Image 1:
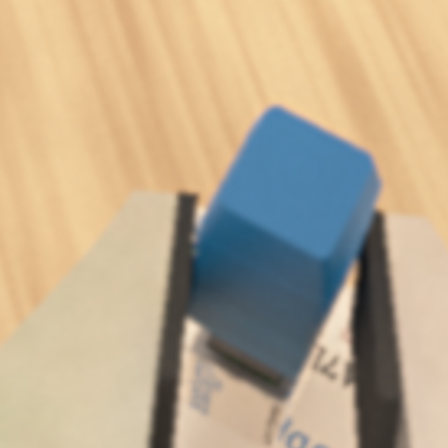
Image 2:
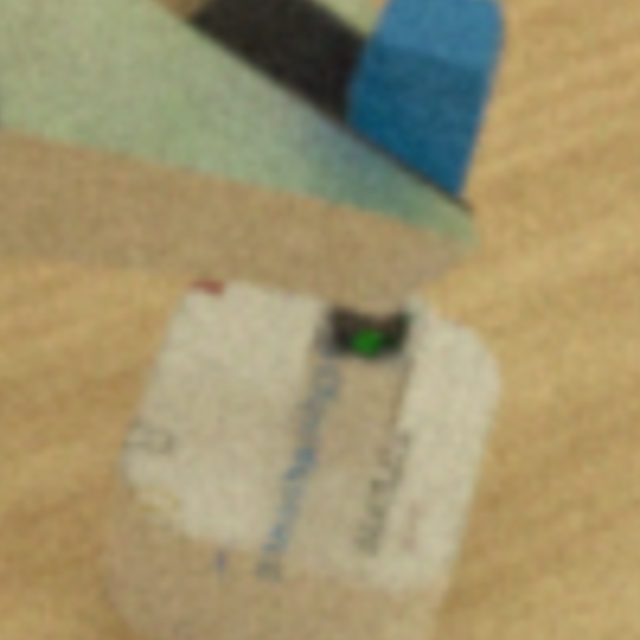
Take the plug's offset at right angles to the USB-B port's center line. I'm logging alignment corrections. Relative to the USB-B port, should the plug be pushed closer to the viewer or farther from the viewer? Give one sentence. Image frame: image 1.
It should be pushed farther from the viewer.
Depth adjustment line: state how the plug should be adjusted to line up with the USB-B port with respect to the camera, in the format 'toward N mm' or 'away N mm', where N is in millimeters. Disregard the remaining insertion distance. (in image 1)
away 0.8 mm
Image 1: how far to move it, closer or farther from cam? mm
farther, 0.8 mm
